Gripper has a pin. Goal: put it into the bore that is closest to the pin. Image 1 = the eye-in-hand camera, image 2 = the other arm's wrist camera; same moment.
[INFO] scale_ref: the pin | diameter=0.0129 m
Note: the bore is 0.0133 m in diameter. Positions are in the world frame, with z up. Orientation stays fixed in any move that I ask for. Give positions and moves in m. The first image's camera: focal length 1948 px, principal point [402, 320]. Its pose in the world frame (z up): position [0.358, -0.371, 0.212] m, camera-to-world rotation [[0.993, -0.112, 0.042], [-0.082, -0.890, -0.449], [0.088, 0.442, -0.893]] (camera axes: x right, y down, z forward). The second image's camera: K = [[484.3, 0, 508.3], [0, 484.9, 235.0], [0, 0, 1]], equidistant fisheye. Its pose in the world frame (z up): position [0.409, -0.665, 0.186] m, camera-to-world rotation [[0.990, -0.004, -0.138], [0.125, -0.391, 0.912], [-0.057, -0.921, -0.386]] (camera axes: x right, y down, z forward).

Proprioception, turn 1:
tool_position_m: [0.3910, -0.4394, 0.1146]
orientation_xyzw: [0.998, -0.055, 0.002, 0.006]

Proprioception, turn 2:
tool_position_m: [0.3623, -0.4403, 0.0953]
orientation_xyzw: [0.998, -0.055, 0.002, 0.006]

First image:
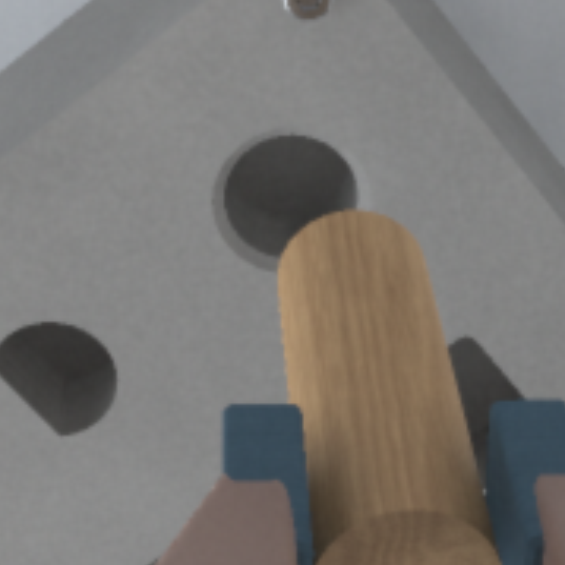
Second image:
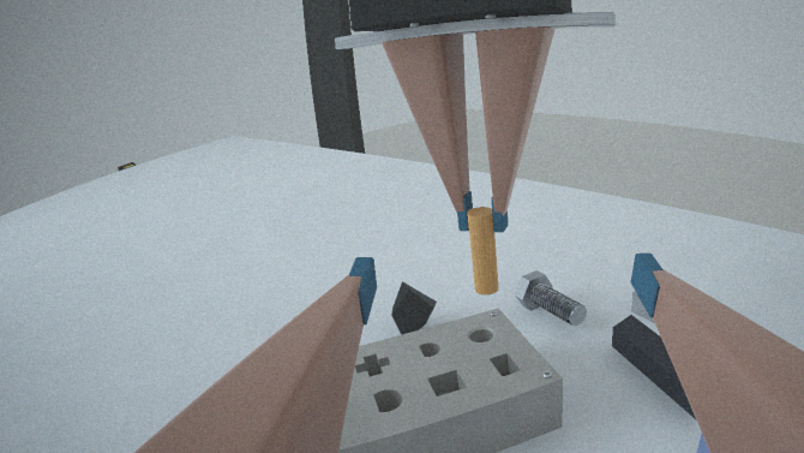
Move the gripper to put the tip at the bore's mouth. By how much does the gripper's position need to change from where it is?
[-0.0046, -0.0039, -0.0272]
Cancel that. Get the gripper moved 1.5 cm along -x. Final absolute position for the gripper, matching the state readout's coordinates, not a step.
[0.3473, -0.4403, 0.0953]
